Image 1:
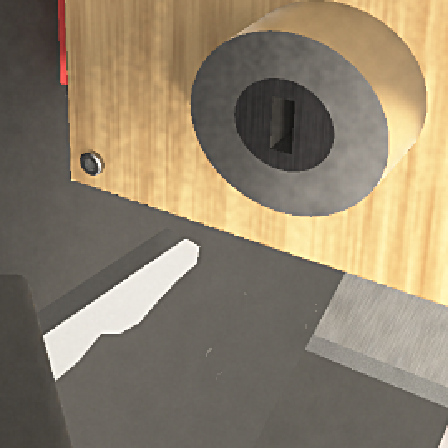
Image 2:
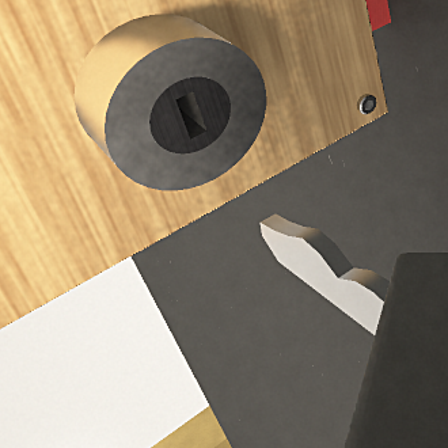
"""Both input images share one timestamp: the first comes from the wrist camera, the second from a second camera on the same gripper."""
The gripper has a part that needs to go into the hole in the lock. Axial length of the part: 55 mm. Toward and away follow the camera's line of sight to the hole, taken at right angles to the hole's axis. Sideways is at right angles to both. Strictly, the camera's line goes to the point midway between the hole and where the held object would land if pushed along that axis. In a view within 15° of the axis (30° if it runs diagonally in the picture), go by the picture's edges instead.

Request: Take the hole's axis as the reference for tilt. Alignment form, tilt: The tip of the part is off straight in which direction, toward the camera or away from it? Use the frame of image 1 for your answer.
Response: The tip is off straight by 2° toward the camera.
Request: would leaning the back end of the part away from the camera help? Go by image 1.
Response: no
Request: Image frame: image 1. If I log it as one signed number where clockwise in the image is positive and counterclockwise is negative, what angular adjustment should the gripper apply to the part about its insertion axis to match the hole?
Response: -7°
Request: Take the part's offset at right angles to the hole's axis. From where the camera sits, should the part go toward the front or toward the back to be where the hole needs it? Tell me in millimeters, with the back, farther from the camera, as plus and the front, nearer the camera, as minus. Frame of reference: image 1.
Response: +2.9 mm
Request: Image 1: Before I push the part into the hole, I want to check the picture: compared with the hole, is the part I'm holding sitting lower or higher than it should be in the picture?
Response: lower
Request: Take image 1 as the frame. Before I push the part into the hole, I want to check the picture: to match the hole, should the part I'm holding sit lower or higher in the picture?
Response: higher
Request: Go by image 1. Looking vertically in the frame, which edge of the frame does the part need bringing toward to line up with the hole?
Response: The top edge
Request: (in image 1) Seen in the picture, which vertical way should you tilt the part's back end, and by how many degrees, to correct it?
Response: Down, 5°
